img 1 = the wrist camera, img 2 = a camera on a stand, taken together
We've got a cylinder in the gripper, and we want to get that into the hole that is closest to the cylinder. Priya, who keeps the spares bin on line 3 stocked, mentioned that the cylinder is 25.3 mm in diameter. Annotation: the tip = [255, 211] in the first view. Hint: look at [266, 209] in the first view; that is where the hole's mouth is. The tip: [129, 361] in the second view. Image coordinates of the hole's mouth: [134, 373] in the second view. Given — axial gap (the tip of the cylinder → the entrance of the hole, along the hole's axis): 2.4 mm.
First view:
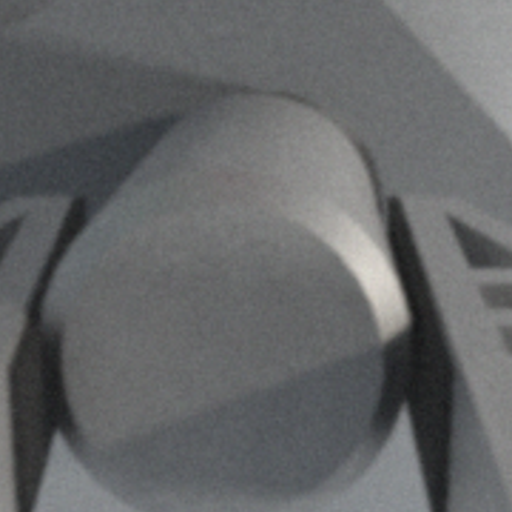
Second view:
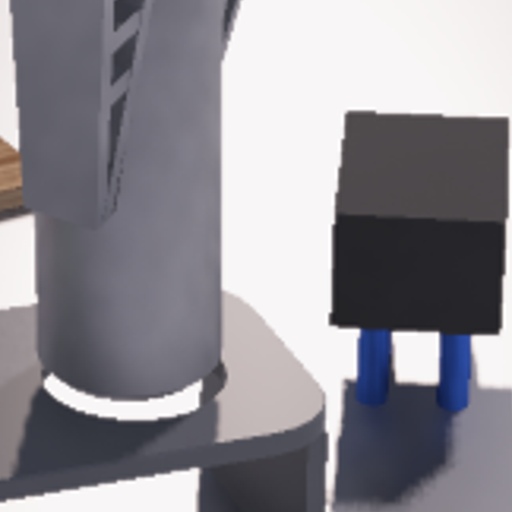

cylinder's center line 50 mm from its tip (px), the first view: [232, 318]
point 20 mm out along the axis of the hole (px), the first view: [268, 243]
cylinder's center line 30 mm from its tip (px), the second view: [127, 168]
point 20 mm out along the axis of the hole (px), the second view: [135, 244]
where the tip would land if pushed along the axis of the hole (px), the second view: [129, 377]
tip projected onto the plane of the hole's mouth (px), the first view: [255, 207]
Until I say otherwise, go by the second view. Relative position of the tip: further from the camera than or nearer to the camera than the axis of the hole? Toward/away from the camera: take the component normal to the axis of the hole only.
nearer
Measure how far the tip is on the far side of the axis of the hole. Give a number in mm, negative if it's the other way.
-1.1
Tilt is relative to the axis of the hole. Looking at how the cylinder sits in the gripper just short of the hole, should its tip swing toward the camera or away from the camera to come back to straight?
Its tip should swing 2° toward the camera.
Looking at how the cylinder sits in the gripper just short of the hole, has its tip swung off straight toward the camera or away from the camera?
Its tip has swung 2° away from the camera.
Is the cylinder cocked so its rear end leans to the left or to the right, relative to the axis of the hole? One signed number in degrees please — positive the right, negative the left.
-1
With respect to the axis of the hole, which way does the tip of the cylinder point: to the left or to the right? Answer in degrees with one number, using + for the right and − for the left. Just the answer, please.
1
